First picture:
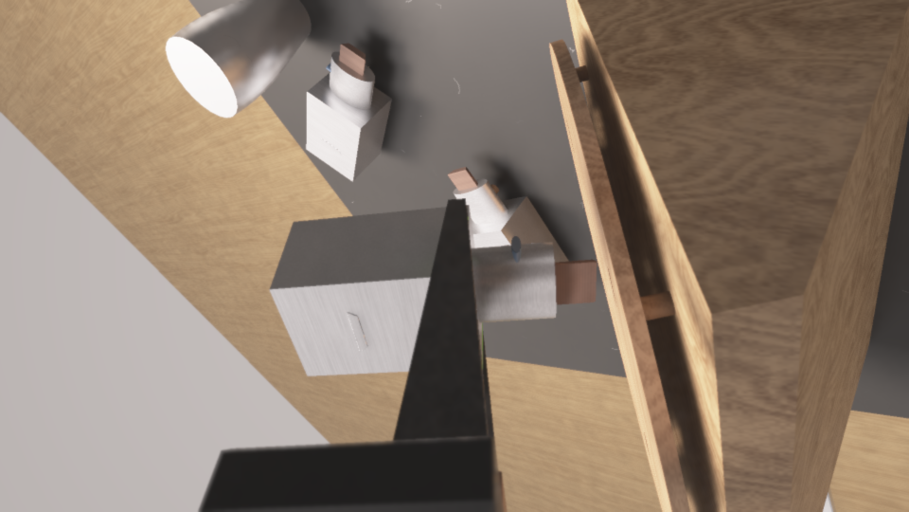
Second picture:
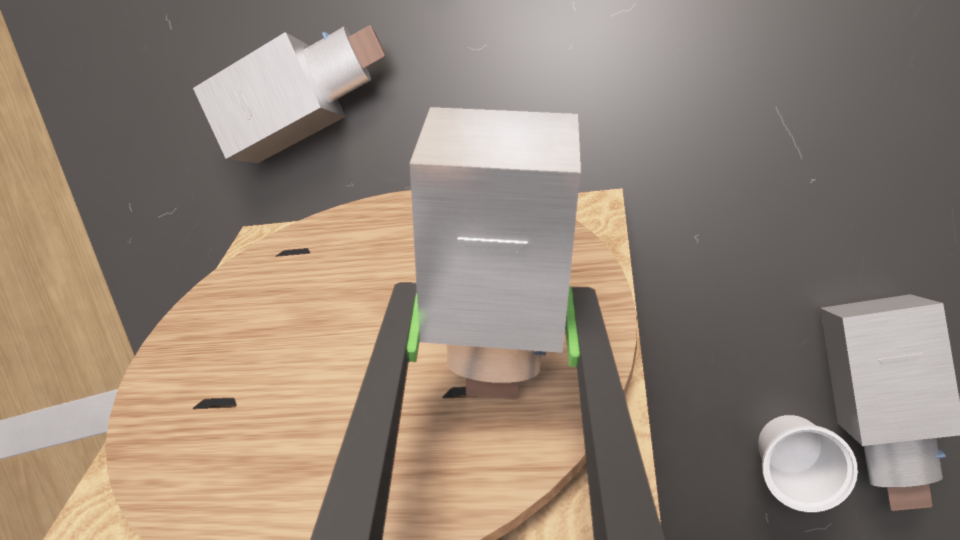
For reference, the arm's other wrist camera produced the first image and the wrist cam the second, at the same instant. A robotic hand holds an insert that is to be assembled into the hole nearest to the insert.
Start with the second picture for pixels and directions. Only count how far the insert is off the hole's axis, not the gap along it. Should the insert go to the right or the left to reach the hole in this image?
The left

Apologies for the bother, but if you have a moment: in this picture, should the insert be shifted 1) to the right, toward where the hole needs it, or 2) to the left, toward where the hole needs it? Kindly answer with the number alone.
2

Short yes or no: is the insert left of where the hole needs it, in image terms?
No

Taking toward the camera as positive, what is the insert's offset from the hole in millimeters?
6 mm

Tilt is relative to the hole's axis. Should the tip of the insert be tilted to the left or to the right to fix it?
The tip should be tilted to the right.

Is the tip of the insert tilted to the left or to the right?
The tip is tilted to the left.

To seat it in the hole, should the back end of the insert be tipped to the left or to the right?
left
